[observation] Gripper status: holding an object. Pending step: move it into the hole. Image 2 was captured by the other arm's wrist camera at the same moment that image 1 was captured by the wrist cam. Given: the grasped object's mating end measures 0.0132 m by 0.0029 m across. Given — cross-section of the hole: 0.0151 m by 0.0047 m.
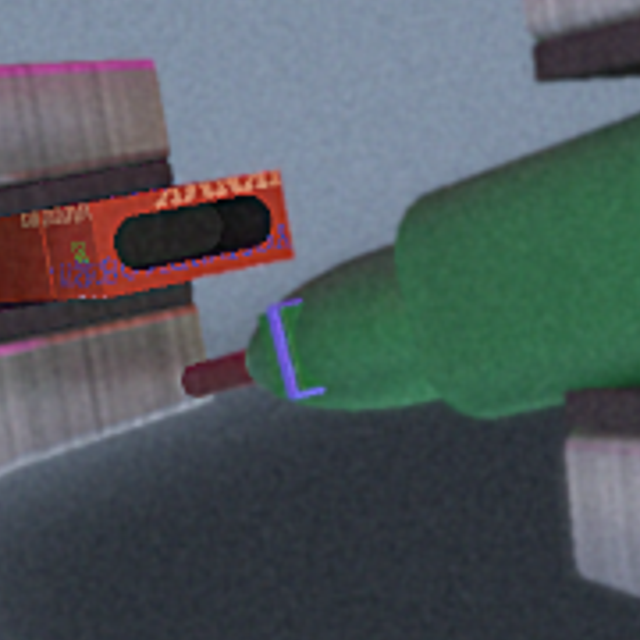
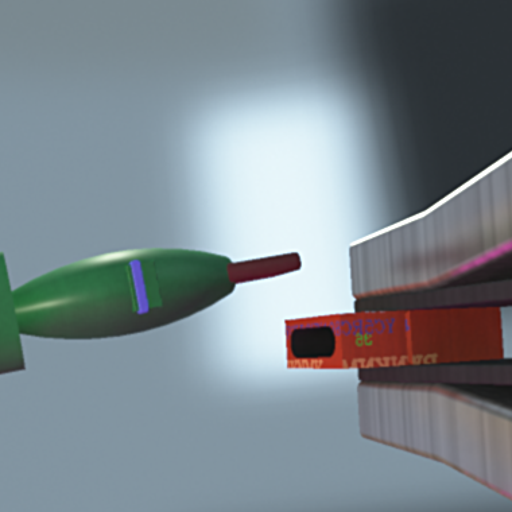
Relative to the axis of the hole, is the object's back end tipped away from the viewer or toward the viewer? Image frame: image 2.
Away

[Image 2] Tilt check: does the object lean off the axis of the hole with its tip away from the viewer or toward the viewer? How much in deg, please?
5° toward

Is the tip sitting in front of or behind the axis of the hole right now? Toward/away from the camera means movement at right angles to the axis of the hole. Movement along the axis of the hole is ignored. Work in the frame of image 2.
Behind

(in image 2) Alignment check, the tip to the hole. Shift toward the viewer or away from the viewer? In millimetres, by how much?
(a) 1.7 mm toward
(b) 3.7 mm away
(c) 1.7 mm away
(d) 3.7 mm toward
a

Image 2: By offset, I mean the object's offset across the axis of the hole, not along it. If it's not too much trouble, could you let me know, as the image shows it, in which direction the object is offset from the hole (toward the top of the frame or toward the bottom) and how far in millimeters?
Toward the top of the frame, 12.0 mm

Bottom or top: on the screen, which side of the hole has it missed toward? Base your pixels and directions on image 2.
top

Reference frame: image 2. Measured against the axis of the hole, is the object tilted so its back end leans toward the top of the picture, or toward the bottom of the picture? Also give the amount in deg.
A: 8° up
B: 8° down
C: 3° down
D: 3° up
B

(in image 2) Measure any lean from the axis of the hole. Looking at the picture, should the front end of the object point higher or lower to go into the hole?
lower
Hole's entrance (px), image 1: [194, 232]
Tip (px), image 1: [245, 369]
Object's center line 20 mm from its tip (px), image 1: [376, 332]
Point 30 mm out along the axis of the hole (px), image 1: [371, 214]
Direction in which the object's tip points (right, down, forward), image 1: [-0.50, 0.22, 0.84]
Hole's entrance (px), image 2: [311, 342]
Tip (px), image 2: [286, 264]
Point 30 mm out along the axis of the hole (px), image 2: [118, 352]
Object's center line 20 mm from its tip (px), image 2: [159, 287]
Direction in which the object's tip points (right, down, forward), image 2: [0.94, -0.18, 0.28]
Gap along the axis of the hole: 3.0 mm
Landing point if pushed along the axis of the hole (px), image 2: [304, 264]
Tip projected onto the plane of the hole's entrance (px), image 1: [229, 369]

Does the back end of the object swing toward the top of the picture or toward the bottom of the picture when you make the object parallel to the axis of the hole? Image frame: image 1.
Down

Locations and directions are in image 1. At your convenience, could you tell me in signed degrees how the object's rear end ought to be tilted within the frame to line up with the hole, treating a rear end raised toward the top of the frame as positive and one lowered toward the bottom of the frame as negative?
-9°
